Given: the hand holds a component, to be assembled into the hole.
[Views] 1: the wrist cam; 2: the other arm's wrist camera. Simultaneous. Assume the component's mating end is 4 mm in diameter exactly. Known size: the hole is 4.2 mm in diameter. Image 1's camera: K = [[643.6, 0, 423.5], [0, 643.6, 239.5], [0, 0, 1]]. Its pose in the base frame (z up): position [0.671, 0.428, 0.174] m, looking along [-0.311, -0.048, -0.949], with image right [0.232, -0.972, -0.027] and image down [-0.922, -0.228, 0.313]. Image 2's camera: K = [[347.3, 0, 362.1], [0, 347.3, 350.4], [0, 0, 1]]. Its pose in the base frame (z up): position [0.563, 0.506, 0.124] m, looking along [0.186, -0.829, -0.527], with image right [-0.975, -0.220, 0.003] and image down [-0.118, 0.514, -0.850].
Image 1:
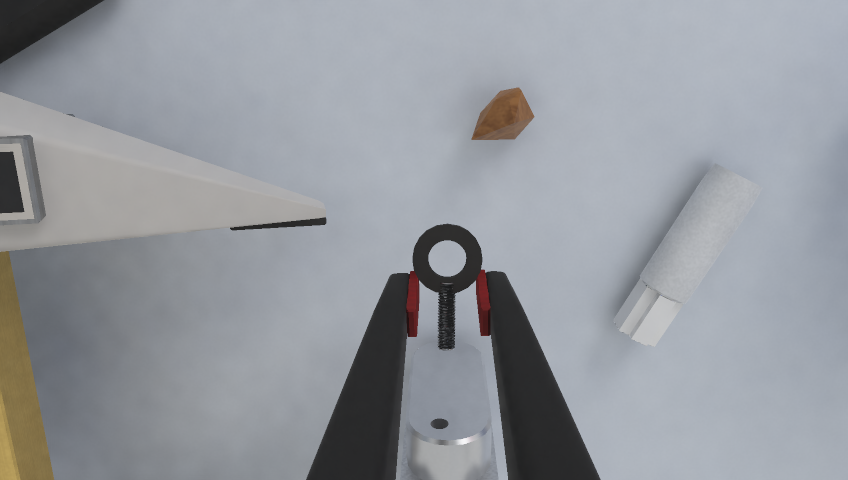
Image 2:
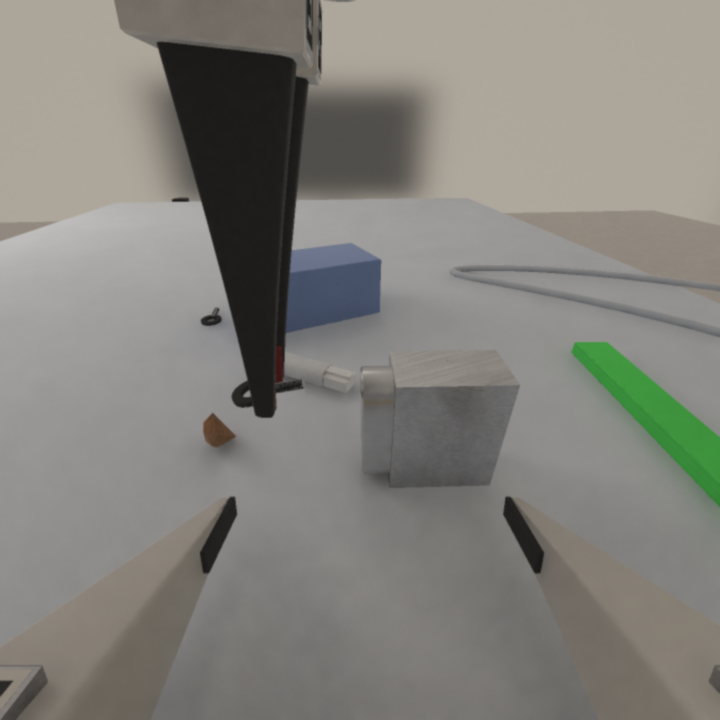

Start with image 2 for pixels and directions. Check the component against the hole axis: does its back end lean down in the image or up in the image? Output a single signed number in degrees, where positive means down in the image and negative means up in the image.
+8
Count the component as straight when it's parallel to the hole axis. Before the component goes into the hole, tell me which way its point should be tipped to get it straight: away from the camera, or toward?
Away
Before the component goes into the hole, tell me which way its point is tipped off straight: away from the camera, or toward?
Toward
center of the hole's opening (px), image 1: (439, 423)
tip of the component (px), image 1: (446, 348)
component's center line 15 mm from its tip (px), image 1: (447, 281)
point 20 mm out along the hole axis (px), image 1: (438, 347)
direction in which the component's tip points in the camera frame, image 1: [-0.01, 0.99, 0.12]
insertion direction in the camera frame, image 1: [0.02, 0.95, 0.31]
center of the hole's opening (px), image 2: (360, 390)
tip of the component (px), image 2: (304, 383)
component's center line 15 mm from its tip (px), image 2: (265, 390)
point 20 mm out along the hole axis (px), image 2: (306, 391)
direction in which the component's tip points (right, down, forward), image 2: [0.98, -0.17, -0.09]
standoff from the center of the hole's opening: 21 mm
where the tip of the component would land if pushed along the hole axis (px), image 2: (360, 382)
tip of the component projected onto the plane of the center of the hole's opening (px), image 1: (447, 429)
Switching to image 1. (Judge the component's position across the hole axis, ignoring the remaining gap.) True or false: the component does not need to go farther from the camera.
False
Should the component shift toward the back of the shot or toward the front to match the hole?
Toward the back
